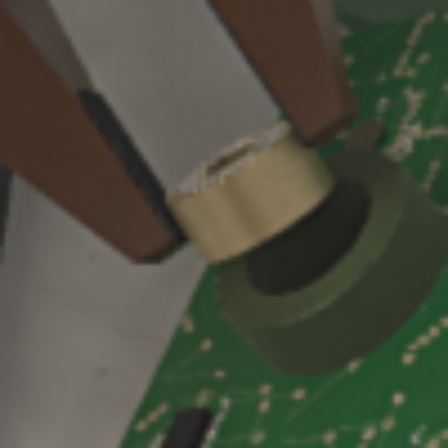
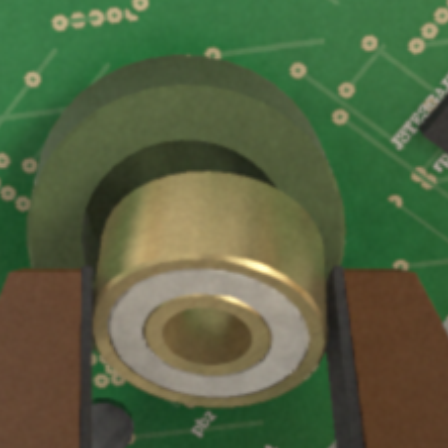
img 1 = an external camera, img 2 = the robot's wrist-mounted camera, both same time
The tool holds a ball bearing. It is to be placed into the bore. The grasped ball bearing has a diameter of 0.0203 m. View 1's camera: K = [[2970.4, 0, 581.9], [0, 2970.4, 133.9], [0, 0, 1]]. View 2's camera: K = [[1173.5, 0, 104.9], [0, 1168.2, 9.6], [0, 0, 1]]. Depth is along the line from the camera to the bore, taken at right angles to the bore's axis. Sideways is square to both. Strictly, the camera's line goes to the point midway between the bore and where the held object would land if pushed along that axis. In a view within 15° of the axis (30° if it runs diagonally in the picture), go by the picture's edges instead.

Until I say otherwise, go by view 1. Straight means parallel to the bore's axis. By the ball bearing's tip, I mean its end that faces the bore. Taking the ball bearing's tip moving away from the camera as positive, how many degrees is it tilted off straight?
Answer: -20°
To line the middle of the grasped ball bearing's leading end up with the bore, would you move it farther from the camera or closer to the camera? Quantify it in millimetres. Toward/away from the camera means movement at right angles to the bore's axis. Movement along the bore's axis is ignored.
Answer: Farther, 1.1 mm
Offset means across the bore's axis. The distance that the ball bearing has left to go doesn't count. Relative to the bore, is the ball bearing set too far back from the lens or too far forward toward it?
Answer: Too far forward toward the lens, 1.1 mm.
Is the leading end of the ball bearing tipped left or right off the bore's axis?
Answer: Left
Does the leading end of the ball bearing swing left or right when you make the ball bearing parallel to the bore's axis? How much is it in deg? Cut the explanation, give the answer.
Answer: Right, 11°
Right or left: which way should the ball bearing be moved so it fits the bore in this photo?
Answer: right
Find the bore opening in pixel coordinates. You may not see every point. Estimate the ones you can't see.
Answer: (308, 235)
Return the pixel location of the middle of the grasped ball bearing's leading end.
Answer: (268, 220)
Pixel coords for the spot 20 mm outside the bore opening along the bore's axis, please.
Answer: (219, 140)
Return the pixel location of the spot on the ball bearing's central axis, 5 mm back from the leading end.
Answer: (248, 189)
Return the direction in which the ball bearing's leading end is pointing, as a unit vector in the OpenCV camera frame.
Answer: [0.50, 0.84, 0.22]
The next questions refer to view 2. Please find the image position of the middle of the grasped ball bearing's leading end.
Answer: (211, 251)
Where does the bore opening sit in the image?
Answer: (185, 237)
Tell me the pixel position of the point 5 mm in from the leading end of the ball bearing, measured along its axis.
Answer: (209, 293)
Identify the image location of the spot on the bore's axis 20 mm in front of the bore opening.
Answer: (194, 343)
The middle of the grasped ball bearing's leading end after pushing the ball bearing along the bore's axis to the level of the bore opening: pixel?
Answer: (207, 221)
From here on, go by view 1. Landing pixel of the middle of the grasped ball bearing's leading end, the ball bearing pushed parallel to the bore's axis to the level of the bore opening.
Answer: (297, 251)
